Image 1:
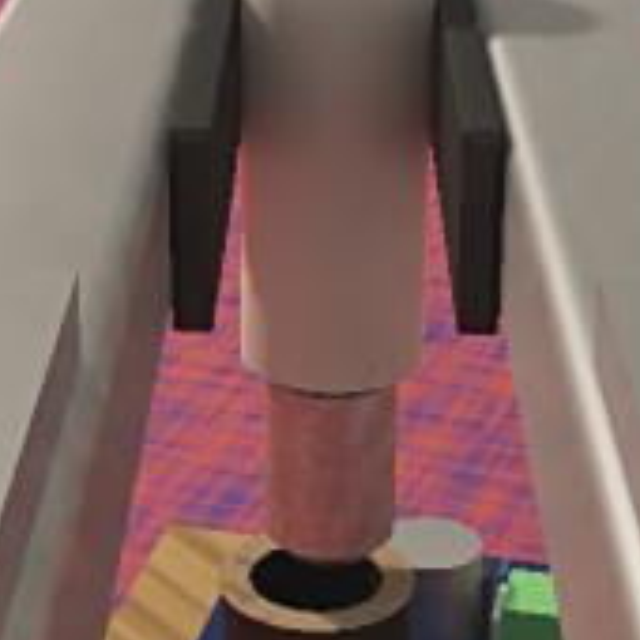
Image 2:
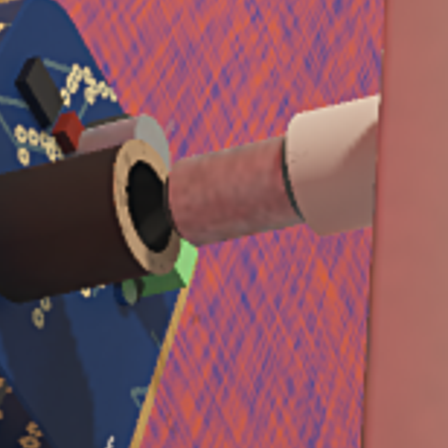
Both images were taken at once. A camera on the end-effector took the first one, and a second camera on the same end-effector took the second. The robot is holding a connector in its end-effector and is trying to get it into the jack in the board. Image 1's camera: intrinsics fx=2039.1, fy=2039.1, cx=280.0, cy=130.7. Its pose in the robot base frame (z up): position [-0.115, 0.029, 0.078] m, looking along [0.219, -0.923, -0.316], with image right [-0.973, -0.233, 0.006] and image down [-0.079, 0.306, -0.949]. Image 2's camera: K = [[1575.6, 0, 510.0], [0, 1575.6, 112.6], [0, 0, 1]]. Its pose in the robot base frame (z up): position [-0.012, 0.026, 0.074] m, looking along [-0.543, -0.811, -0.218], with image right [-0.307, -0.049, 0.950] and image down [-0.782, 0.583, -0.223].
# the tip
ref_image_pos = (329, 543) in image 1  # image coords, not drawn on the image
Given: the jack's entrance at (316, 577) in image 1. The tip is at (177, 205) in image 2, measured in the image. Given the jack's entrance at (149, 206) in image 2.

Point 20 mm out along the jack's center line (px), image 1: (320, 302)
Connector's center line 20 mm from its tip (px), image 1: (333, 266)
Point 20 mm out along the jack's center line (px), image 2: (343, 161)
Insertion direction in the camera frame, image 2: [-0.95, 0.22, 0.22]
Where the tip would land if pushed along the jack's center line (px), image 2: (153, 211)
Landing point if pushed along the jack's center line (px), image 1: (328, 576)
